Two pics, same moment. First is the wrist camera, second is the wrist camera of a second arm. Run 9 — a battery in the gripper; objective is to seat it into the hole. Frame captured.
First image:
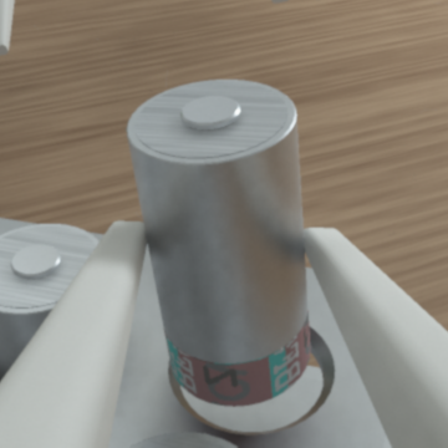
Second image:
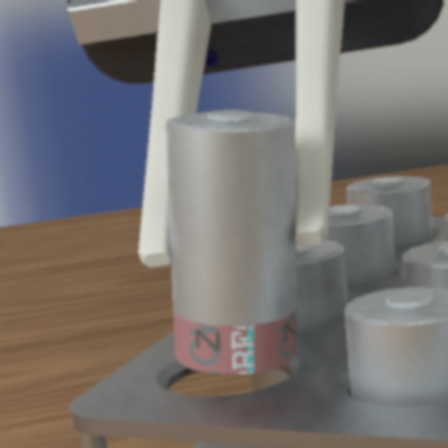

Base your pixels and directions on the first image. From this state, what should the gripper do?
Swing the battery's rear end 5° right, pivoting on its lower end. Shift the battery 0.2 cm right. Then guide it straight in.
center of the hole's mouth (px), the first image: [251, 365]
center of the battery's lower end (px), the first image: [240, 351]
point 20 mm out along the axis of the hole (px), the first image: [252, 284]
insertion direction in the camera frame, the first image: [0.00, 0.85, 0.53]
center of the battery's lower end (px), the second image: [235, 354]
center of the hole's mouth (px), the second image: [228, 370]
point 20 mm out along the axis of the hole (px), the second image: [218, 281]
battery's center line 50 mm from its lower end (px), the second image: [230, 119]
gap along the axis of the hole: 0.3 cm
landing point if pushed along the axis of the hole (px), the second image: [237, 370]
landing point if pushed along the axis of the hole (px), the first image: [240, 365]

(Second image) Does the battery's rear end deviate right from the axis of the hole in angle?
yes

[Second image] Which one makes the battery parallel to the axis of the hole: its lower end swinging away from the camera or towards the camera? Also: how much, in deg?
towards, 1°
